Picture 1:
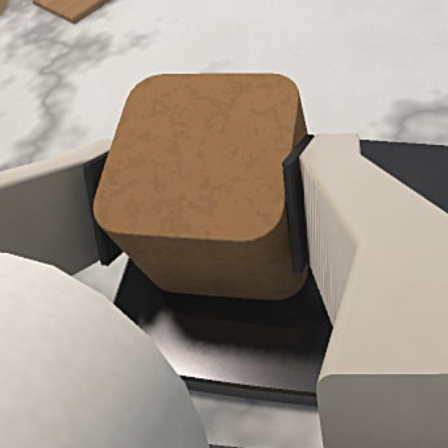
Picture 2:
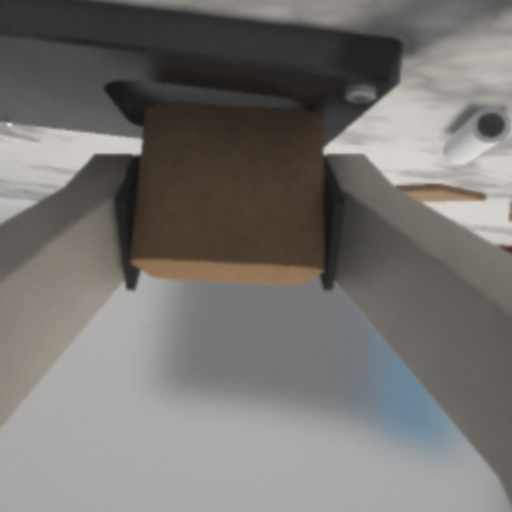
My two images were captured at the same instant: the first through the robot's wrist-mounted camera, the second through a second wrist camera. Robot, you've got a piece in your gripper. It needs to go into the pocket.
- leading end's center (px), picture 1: x=233, y=221
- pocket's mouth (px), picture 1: x=257, y=240
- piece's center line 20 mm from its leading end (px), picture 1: x=211, y=178
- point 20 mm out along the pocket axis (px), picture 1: x=246, y=187
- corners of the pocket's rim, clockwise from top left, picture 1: x=193, y=165, x=356, y=178, x=340, y=332, x=147, y=309
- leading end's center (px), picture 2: x=233, y=141
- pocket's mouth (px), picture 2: x=211, y=118
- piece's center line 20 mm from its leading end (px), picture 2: x=228, y=224
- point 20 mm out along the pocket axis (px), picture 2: x=201, y=203
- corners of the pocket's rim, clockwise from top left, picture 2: x=91, y=74, x=326, y=103, x=290, y=147, x=133, y=128
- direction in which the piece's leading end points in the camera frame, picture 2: [0.05, -0.97, 0.23]
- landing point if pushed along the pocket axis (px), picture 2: x=235, y=123
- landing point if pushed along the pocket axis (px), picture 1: x=236, y=232
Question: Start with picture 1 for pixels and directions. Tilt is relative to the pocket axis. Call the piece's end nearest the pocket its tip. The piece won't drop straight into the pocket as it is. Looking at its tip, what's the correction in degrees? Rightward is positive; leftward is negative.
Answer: -7°
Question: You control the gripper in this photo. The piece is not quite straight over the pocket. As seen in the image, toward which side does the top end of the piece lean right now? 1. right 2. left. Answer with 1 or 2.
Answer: 2
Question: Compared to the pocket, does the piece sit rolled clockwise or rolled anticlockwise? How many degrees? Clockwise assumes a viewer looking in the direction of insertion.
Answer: anticlockwise, 1°
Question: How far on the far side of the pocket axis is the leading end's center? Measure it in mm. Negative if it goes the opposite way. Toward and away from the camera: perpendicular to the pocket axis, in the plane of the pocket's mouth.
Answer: 3.9
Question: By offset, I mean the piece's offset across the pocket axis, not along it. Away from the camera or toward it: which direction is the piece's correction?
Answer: Toward the camera.
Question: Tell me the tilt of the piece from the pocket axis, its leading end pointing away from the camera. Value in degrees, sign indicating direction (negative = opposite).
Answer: 8
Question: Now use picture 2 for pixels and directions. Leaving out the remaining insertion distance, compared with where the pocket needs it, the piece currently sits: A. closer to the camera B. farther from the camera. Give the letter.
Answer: B
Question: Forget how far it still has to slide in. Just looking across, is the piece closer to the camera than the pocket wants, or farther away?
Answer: farther away
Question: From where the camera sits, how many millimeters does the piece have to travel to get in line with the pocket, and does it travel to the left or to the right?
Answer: 5.7 mm, to the left
